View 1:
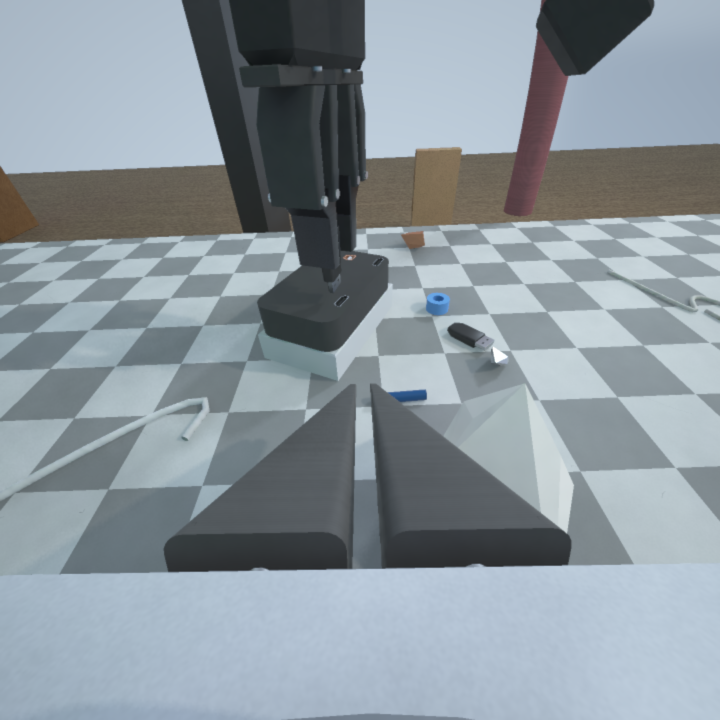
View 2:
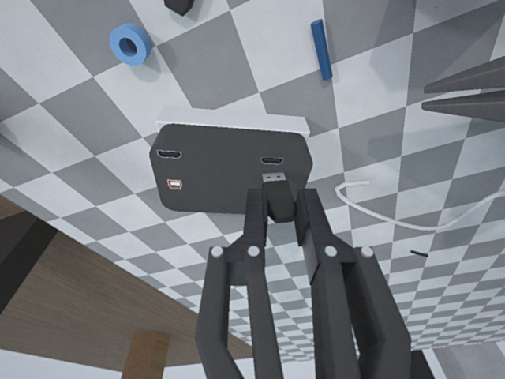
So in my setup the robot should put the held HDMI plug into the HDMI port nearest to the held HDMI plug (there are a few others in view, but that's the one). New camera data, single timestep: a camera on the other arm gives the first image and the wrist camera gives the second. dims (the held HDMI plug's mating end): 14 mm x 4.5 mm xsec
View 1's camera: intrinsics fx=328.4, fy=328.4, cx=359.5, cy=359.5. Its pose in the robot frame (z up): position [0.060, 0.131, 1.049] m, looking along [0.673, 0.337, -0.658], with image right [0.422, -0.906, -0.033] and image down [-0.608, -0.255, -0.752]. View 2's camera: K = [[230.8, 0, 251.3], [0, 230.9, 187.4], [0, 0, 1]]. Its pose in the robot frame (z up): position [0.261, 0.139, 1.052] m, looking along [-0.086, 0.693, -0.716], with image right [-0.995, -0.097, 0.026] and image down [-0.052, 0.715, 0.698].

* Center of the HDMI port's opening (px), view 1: (341, 300)
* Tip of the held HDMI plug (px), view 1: (334, 287)
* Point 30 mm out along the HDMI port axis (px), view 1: (337, 260)
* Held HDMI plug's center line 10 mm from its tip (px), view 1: (332, 274)
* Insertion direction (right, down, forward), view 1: [0.03, 0.75, 0.66]
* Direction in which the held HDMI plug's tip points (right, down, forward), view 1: [0.07, 0.69, 0.72]
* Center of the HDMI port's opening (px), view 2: (272, 160)
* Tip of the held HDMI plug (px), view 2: (272, 175)
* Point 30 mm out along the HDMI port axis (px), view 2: (276, 192)
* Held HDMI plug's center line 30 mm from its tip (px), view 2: (281, 210)
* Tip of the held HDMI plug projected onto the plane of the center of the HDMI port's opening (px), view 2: (271, 166)
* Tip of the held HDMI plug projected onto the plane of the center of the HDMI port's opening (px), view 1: (335, 299)
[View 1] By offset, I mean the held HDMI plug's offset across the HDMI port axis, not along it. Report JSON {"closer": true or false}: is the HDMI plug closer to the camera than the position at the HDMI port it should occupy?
{"closer": false}
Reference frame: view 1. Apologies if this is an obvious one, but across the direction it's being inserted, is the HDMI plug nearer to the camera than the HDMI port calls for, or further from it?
further
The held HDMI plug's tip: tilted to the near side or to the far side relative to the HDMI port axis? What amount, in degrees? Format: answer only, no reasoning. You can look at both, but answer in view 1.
Far side, 5°
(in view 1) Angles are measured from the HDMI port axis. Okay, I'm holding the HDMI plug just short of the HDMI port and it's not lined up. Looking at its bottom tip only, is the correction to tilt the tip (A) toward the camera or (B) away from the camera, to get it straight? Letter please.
A
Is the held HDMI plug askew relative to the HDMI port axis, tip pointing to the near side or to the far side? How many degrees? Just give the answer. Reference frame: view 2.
Near side, 1°
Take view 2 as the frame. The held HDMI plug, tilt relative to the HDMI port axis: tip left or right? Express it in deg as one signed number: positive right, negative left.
-5
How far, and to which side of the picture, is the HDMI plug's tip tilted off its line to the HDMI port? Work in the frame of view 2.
5° to the left
